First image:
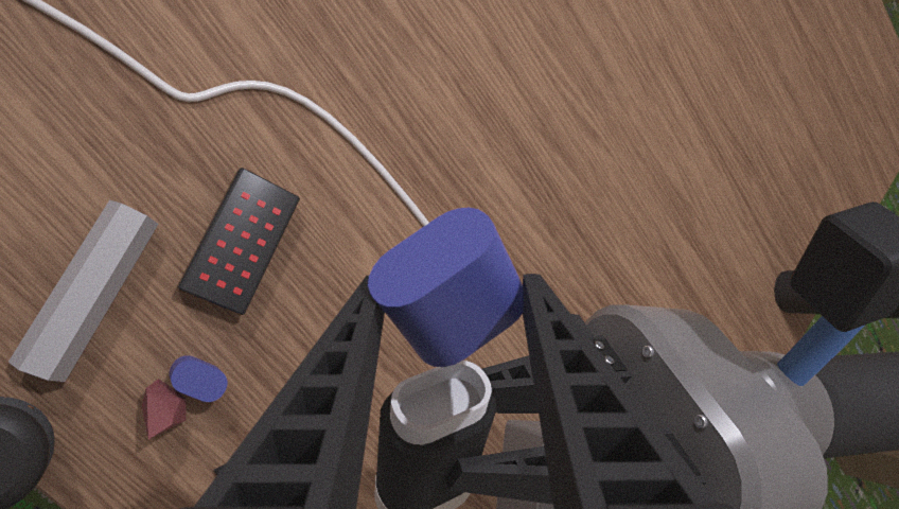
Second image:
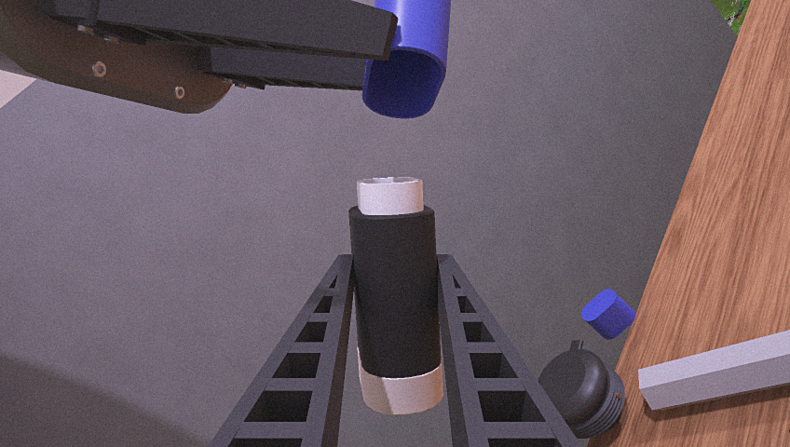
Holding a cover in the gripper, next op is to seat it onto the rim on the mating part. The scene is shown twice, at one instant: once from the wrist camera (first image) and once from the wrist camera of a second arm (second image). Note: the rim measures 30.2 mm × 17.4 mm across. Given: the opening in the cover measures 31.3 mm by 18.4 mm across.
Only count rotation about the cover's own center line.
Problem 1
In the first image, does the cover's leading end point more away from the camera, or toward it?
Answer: Away

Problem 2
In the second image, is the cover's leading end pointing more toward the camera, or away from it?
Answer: Toward

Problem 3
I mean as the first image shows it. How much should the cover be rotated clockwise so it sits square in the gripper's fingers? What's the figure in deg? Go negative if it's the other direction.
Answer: 28

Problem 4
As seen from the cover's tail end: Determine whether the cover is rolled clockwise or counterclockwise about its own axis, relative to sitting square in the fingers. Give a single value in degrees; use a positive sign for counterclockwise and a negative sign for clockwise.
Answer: 28
